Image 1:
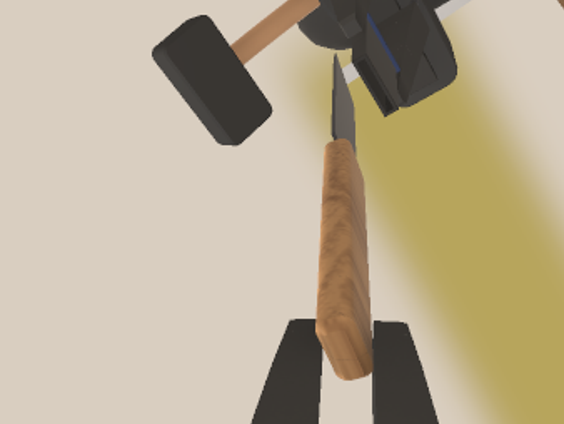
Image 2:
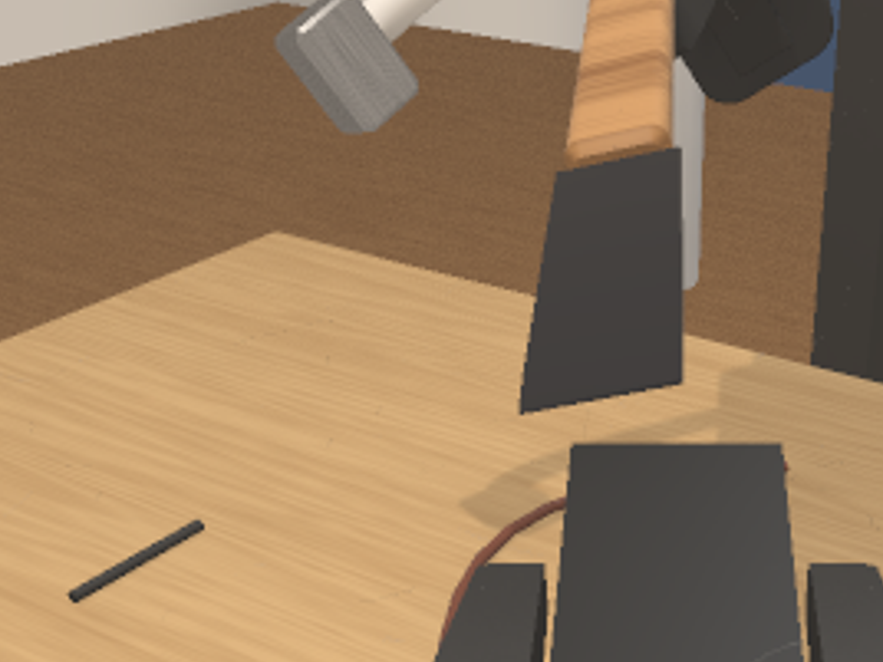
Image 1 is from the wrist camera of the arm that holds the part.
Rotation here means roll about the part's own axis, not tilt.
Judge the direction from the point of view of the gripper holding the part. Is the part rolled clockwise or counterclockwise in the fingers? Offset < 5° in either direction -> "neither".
counterclockwise
